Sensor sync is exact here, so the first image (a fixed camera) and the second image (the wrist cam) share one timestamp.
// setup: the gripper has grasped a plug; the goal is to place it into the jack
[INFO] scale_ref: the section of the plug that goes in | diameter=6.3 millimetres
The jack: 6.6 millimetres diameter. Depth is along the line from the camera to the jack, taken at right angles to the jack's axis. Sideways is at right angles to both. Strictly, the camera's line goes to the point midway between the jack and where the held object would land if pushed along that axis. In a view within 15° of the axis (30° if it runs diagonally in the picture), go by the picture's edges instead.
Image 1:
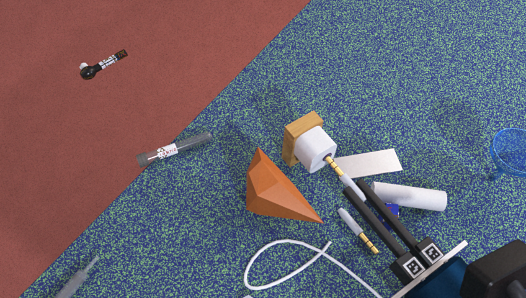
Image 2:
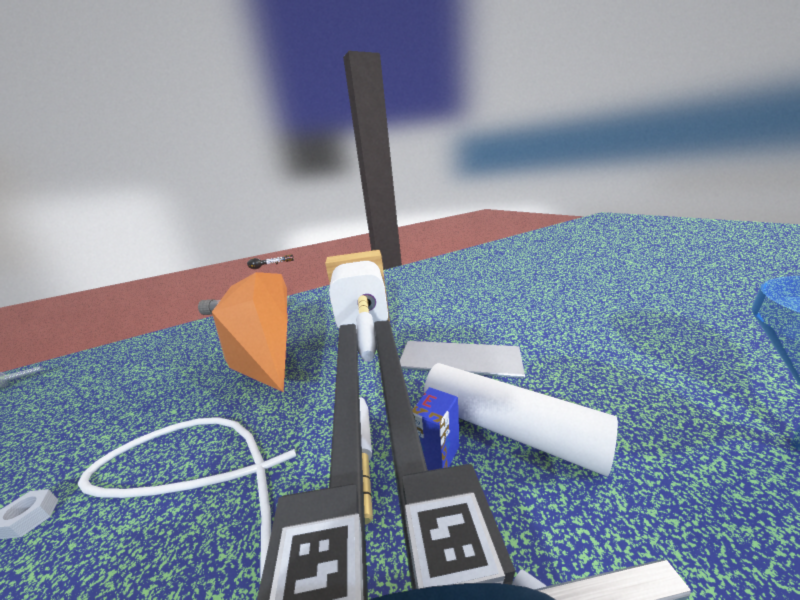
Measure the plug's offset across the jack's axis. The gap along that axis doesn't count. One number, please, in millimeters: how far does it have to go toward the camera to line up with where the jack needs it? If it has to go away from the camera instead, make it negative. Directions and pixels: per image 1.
-4.8 mm
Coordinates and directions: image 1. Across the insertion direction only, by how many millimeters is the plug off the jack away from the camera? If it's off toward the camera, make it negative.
-4.8 mm
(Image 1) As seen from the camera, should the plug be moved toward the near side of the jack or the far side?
far
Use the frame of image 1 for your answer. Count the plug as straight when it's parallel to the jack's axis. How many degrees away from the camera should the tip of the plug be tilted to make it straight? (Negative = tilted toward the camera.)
2°
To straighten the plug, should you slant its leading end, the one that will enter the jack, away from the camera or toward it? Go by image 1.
away
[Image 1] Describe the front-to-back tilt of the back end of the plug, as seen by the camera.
Leaning away from the camera
